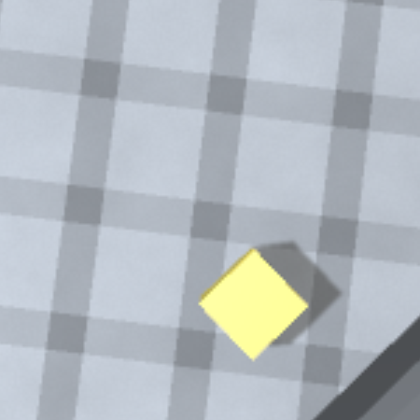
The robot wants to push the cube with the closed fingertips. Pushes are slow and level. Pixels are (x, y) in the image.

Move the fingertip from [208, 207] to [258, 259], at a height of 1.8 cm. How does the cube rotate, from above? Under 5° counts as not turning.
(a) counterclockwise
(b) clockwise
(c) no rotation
b
